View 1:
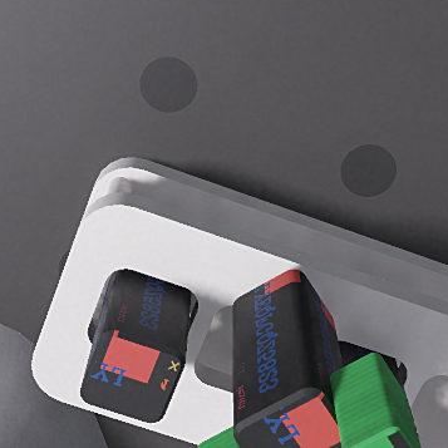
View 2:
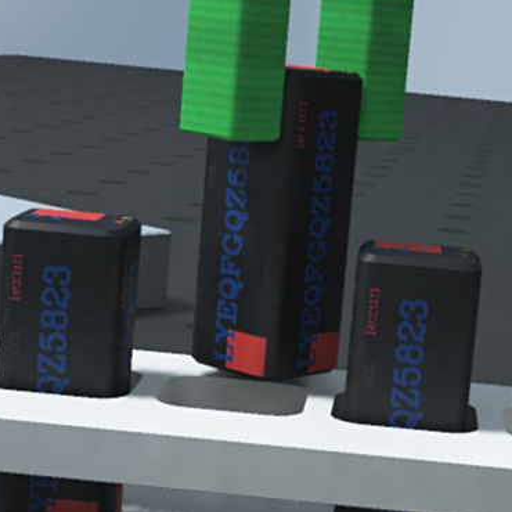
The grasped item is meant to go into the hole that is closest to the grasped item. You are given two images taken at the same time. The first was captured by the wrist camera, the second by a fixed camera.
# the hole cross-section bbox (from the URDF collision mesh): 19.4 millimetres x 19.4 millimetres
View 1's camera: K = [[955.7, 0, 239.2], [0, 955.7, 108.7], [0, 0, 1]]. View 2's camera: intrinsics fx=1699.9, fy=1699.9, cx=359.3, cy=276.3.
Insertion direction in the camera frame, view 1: [-0.01, -0.29, 0.96]
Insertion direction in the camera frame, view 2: [-0.09, 0.98, 0.15]
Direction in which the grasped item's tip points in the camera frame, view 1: [-0.01, -0.29, 0.96]
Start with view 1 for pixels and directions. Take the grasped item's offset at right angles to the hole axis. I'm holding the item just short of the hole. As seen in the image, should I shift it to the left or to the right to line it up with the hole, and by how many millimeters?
To the left, 7.5 mm
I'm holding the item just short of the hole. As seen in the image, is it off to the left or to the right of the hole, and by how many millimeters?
To the right, 7.5 mm
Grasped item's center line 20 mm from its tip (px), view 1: (289, 368)
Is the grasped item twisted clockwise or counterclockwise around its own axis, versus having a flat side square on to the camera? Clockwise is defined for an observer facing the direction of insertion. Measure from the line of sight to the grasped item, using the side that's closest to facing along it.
Counterclockwise
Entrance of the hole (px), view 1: (248, 354)
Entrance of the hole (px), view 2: (234, 395)
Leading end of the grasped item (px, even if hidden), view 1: (283, 313)
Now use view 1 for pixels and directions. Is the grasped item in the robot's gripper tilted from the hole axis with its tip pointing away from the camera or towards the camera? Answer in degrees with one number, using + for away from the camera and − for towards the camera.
0.0
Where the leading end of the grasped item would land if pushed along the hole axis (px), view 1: (282, 308)
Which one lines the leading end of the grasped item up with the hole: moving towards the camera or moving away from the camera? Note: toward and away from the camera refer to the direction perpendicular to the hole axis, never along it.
Away
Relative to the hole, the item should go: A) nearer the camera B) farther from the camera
B
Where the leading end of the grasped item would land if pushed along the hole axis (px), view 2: (262, 378)
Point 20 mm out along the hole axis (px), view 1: (250, 413)
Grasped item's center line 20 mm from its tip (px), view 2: (275, 225)
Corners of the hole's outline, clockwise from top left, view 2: (172, 373), (311, 386), (301, 419), (150, 404)
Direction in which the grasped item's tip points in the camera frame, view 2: [-0.09, 0.98, 0.15]
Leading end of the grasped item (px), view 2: (263, 366)
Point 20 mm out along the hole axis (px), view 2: (246, 247)
